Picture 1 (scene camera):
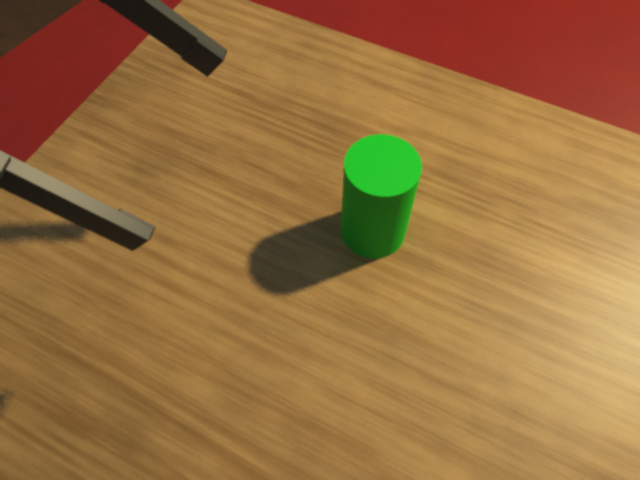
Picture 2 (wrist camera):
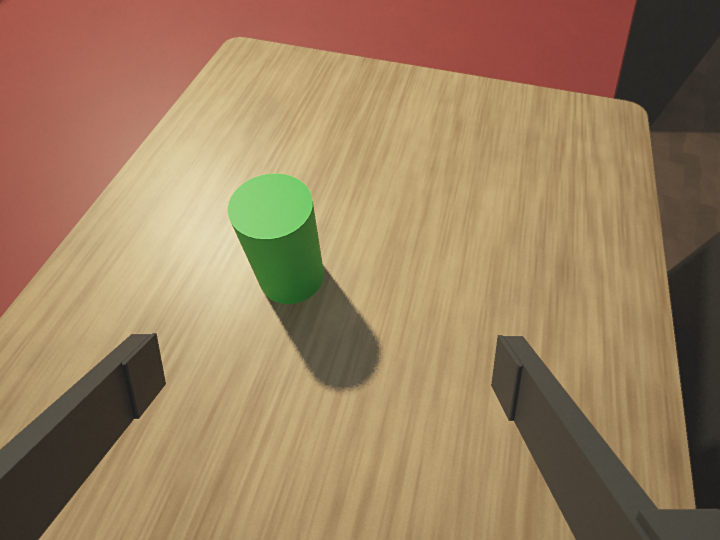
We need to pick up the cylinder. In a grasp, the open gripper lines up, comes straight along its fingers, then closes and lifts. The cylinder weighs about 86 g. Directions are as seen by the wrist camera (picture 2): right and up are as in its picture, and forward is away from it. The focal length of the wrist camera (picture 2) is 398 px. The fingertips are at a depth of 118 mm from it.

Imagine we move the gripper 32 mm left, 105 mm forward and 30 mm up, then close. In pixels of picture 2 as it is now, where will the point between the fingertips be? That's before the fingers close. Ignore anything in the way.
(285, 263)

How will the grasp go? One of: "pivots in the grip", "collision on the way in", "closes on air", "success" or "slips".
success
